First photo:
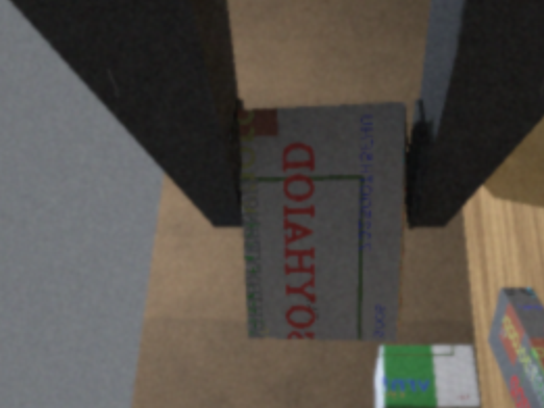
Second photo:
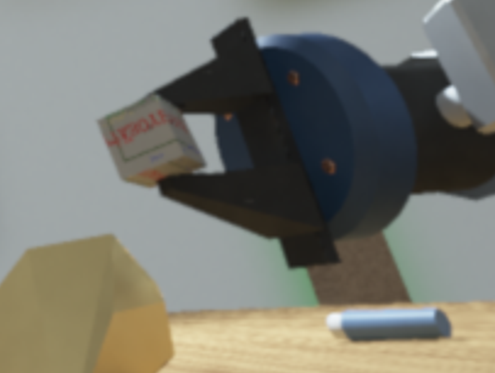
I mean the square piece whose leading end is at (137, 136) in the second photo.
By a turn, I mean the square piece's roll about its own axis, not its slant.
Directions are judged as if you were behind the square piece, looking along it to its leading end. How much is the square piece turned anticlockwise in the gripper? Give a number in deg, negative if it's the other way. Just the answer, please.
-9.3
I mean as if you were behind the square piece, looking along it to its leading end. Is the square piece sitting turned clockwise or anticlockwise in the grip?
clockwise
